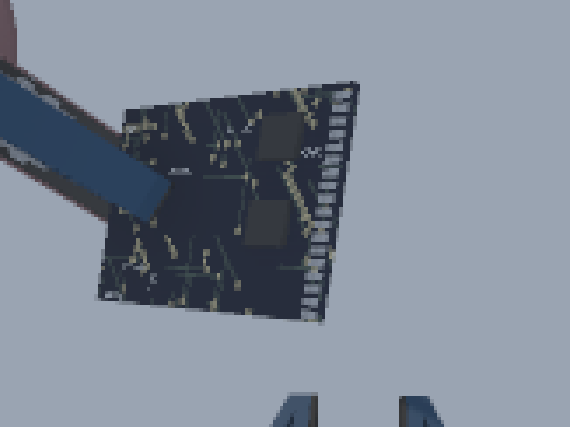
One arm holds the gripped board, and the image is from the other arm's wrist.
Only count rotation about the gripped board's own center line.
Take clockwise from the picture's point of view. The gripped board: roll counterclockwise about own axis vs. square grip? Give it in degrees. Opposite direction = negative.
15.0
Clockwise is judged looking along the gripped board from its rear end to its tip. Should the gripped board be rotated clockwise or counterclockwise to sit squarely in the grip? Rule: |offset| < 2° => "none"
Counterclockwise
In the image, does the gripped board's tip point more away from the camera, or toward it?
Toward
